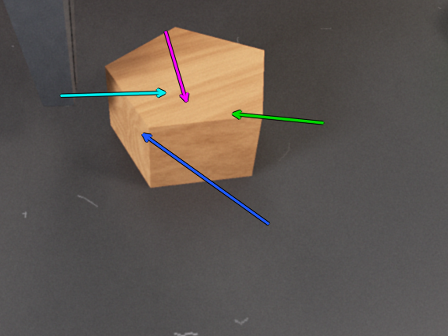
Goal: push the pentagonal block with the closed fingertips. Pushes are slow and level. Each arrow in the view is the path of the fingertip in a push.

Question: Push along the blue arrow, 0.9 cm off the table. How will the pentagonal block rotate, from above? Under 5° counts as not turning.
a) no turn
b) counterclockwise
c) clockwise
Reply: c
